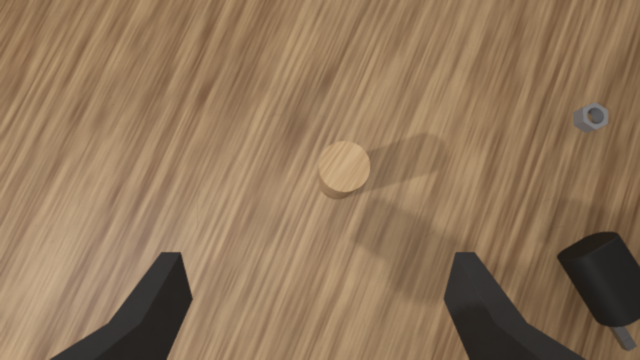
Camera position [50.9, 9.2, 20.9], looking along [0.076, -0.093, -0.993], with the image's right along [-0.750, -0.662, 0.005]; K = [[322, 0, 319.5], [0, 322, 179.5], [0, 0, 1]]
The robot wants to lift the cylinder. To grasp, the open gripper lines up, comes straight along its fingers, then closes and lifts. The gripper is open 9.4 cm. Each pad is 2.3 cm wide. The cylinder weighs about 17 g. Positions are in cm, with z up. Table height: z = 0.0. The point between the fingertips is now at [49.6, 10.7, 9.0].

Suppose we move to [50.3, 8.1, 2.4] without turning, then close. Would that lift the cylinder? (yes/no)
no

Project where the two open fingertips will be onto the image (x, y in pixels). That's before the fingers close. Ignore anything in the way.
[257, 212] and [421, 212]
